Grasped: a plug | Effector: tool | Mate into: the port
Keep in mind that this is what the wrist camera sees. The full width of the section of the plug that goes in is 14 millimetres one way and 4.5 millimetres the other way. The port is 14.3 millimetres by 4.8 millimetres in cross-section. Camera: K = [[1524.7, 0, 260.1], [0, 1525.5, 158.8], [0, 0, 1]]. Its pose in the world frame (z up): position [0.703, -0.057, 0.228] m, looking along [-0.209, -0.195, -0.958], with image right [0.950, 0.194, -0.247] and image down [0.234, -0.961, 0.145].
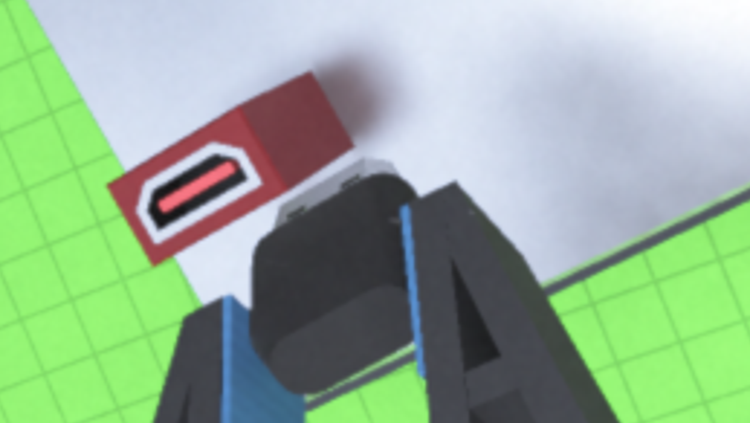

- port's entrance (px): (193, 188)
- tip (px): (333, 198)
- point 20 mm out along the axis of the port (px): (117, 231)
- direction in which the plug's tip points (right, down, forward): [0.01, -0.36, 0.93]
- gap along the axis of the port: 21.2 mm
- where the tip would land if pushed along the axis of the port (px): (394, 153)
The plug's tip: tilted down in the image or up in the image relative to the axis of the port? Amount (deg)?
up, 8°
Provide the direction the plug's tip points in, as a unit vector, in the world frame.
[-0.27, 0.17, -0.95]
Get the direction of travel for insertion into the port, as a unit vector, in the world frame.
[0.11, 0.10, -0.99]
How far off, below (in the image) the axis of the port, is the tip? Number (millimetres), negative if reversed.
-6.5
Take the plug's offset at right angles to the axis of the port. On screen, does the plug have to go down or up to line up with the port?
Down
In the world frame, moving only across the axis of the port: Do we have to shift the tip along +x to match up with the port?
no
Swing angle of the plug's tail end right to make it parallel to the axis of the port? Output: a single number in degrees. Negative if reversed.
-21
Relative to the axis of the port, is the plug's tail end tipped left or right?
right
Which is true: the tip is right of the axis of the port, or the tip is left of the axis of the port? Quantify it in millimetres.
right, 25.0 mm
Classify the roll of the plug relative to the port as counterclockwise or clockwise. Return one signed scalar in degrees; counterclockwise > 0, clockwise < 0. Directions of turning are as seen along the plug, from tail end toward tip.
-2
